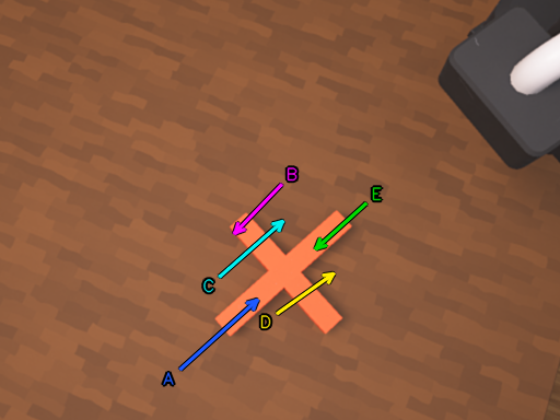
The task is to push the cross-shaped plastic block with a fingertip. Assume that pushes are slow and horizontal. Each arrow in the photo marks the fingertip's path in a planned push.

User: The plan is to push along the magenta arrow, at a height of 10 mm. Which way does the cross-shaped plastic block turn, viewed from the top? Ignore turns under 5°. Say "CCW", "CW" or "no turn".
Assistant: CCW
